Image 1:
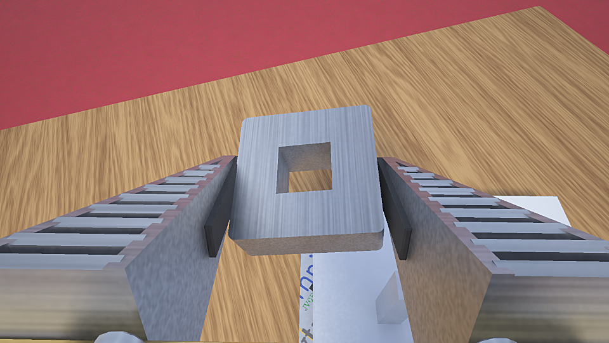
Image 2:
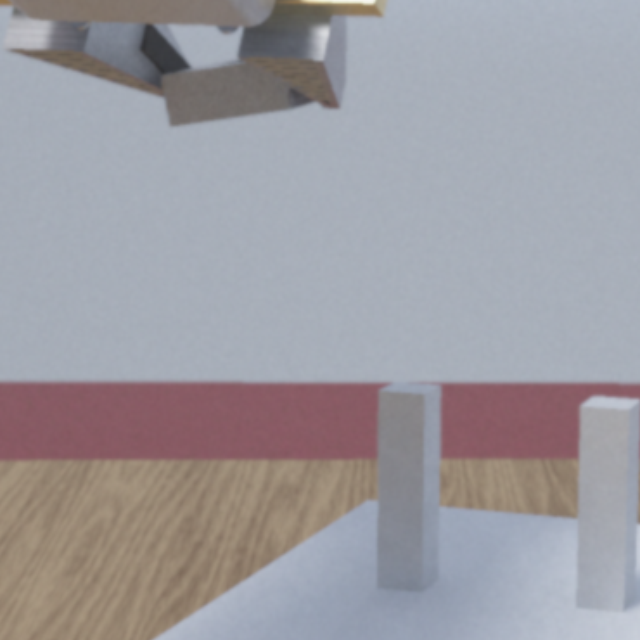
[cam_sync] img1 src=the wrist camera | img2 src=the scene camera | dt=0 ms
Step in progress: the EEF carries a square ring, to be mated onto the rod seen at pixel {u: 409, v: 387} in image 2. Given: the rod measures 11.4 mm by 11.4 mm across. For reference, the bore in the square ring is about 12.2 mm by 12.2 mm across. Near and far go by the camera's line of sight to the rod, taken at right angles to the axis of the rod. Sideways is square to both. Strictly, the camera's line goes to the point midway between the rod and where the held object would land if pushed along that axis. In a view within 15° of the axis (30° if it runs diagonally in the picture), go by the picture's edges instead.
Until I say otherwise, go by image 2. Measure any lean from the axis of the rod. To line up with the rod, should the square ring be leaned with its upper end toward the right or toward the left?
Its upper end should be leaned toward the right.

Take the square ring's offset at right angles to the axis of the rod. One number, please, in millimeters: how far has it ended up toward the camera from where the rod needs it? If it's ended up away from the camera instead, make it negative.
-19 mm

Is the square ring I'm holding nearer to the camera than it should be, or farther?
It's farther than it should be.

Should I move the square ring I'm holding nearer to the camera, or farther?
I should move it nearer.

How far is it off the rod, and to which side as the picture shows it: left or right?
36 mm to the left
